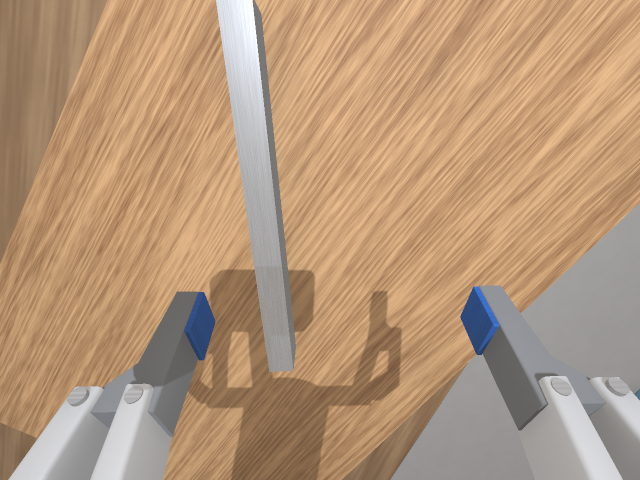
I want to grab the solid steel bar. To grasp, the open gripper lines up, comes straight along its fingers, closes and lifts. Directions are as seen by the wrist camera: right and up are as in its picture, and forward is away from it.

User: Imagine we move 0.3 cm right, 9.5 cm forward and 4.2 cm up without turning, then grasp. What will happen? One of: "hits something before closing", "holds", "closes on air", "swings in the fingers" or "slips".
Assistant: hits something before closing

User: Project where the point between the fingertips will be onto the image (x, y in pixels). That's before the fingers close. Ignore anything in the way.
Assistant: (334, 214)

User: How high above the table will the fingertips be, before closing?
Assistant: 1.1 cm

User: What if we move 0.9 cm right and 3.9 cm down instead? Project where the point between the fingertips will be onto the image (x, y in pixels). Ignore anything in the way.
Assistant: (361, 403)

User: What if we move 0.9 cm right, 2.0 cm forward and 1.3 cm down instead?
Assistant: (354, 323)

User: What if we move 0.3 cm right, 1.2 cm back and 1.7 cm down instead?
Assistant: (349, 359)

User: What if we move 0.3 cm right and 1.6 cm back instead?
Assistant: (349, 314)

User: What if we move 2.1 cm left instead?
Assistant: (283, 304)

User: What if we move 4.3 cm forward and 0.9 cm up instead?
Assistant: (333, 269)

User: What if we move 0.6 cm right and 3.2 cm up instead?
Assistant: (353, 221)
